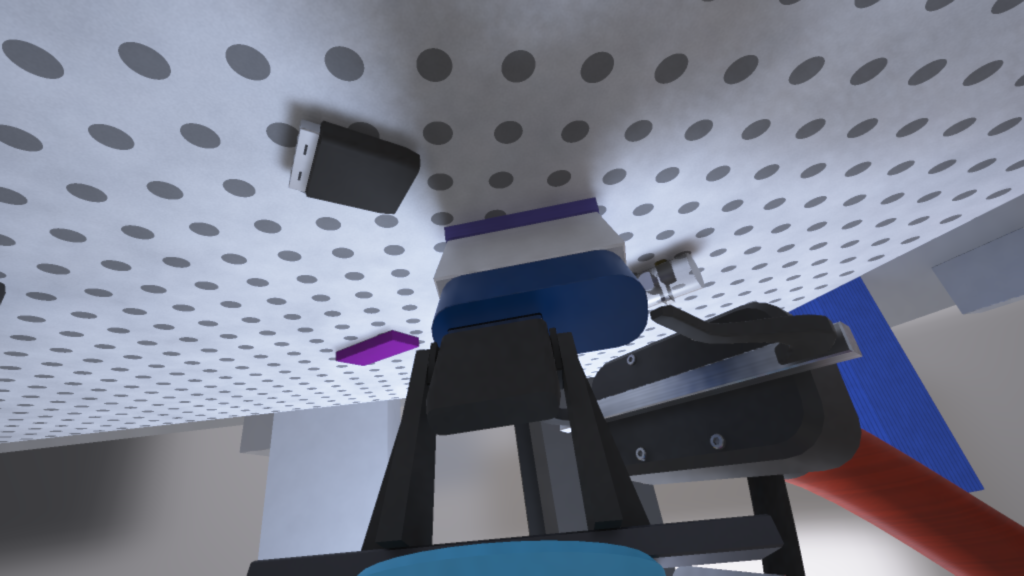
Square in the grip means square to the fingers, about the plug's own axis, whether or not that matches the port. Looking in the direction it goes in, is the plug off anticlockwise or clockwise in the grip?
anticlockwise

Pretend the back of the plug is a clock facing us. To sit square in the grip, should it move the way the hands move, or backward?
It should move the way the hands move, 3.3°.

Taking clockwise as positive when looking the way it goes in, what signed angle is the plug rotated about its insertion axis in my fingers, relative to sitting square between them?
-3.3°
